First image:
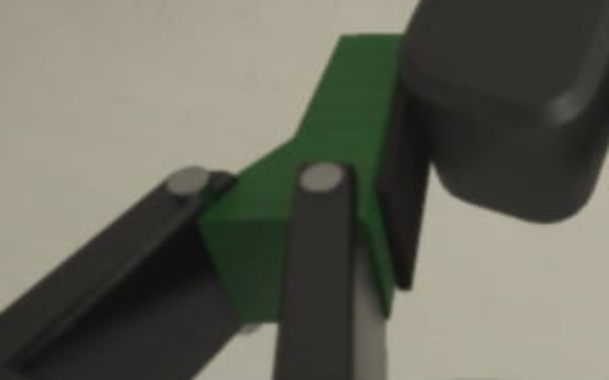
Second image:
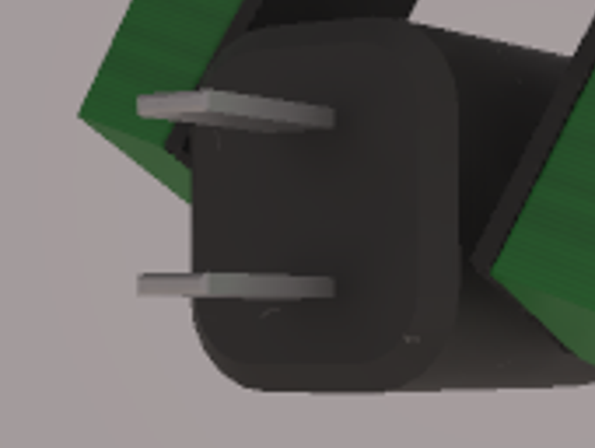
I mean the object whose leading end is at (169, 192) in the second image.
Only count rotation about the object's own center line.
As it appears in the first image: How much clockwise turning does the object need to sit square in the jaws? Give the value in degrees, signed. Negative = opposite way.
-19

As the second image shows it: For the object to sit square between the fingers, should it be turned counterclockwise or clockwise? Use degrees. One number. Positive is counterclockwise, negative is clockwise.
-19

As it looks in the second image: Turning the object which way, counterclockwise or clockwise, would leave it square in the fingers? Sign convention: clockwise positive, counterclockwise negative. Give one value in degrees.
19

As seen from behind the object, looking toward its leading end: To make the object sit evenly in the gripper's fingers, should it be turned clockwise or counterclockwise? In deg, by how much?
counterclockwise, 19 degrees
